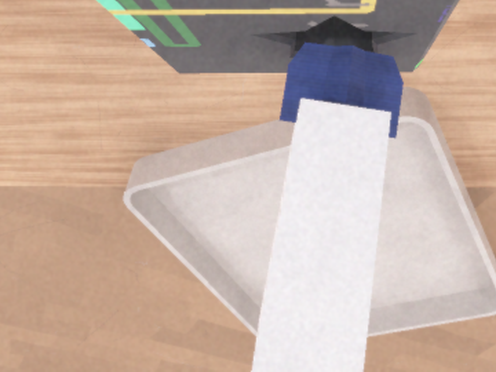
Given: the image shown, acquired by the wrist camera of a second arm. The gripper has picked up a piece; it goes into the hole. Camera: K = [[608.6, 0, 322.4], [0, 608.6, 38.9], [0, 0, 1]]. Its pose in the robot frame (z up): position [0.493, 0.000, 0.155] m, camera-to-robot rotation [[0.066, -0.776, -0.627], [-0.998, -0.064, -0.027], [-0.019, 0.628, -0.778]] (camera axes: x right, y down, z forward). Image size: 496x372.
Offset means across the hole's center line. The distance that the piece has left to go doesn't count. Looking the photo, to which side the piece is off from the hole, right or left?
Right
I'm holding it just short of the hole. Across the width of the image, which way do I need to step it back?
To the left.
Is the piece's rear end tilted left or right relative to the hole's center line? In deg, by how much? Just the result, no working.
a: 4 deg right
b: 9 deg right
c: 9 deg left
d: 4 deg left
c
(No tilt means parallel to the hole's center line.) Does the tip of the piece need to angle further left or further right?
Further left
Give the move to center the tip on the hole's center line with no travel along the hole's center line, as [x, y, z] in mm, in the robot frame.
[0.0, 1.9, 0.1]
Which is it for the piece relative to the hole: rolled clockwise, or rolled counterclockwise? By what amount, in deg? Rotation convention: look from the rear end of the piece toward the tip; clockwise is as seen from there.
5 deg clockwise
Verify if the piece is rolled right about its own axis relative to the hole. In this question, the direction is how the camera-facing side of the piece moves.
Yes
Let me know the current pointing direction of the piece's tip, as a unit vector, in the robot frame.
[0.68, -0.09, -0.73]
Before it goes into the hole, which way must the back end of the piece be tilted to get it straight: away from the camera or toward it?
The back end must be tilted 7° toward the camera.
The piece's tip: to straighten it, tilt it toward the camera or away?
Away, by 7°.
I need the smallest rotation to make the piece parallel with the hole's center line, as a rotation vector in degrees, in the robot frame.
[7, 8, 5]
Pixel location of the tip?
(348, 51)
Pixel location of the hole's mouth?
(334, 41)
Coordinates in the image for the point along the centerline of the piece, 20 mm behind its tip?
(326, 197)
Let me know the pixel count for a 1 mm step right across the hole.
7.2
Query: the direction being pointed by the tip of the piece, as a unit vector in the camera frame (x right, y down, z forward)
[0.15, -0.98, 0.14]
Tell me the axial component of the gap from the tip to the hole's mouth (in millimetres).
1.4
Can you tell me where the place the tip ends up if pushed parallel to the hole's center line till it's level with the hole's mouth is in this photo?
(347, 41)
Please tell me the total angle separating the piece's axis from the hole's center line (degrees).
11
